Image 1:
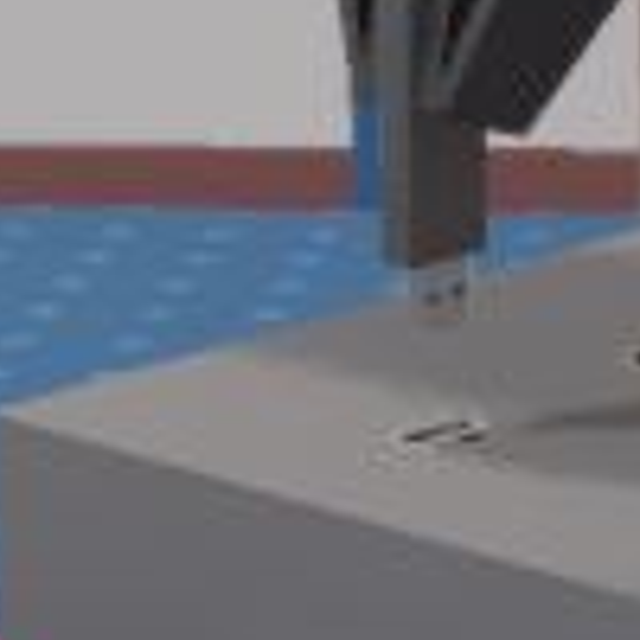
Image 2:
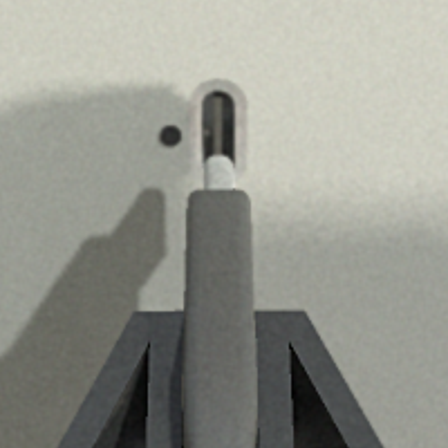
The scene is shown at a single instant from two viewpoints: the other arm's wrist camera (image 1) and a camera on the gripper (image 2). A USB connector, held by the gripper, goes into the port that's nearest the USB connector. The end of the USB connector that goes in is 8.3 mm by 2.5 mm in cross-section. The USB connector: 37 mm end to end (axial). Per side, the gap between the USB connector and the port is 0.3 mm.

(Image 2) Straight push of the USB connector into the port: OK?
Yes. It's lined up and straight, so guide it straight in.
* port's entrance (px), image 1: [438, 431]
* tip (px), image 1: [436, 326]
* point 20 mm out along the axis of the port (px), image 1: [434, 228]
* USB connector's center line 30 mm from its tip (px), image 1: [430, 18]
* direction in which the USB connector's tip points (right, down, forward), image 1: [0.03, 0.98, 0.19]
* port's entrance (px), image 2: [218, 134]
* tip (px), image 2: [218, 196]
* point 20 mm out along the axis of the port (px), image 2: [219, 261]
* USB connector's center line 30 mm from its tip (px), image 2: [219, 432]
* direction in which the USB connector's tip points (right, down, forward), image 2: [-0.01, -0.67, 0.75]
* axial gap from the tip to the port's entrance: 10 mm
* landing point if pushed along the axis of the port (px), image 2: [217, 134]
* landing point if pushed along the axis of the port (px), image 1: [438, 431]
